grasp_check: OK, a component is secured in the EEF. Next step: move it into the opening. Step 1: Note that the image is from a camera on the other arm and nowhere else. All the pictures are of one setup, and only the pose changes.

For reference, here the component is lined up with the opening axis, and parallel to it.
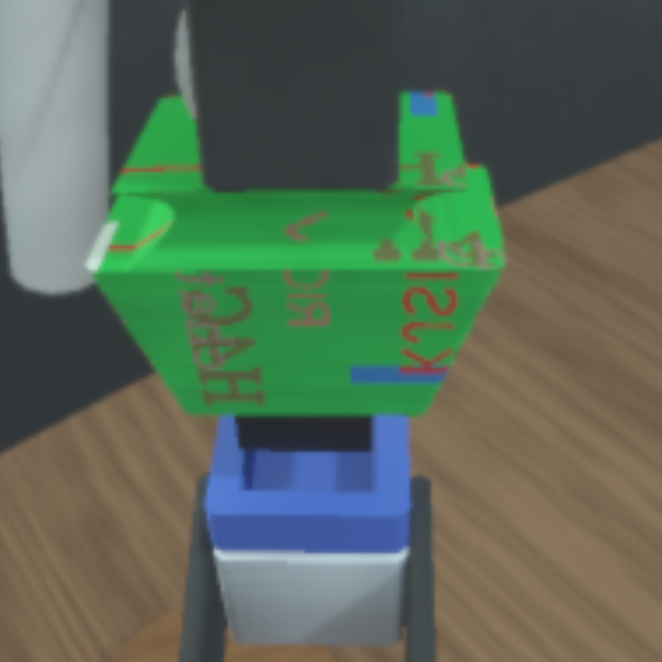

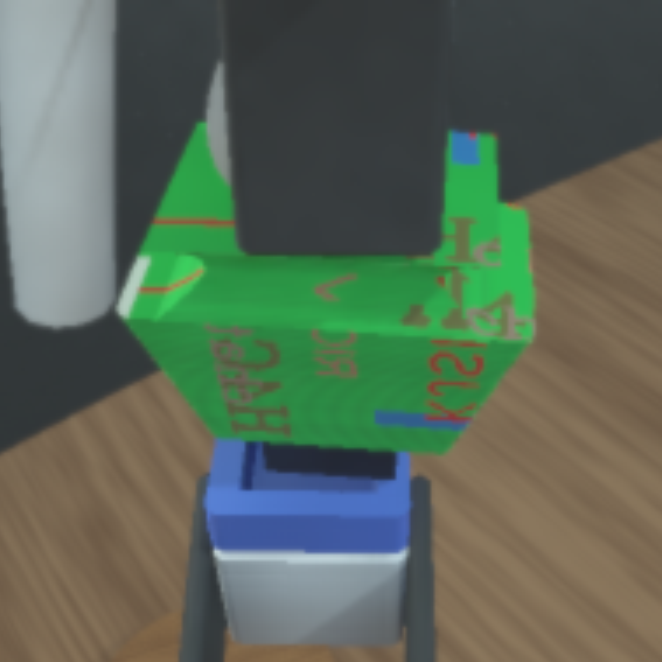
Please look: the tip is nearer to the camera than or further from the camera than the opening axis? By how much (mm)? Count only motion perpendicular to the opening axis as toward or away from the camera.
Nearer, 0.3 mm

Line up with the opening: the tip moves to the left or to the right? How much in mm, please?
Left, 3.6 mm

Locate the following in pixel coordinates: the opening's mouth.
(311, 442)

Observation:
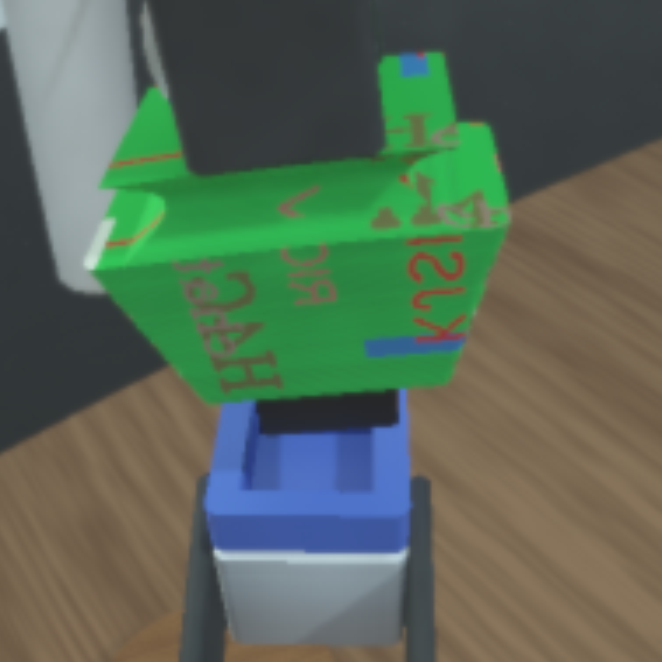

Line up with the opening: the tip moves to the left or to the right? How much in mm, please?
Left, 3.4 mm

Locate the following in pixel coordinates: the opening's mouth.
(311, 442)

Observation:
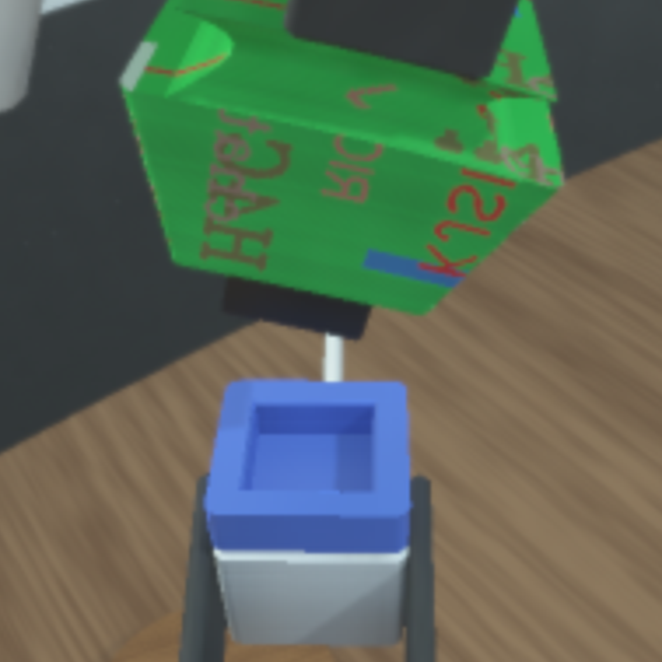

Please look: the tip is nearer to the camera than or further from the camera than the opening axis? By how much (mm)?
Further, 4.7 mm

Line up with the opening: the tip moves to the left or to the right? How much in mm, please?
Right, 0.7 mm

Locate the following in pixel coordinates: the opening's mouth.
(311, 442)
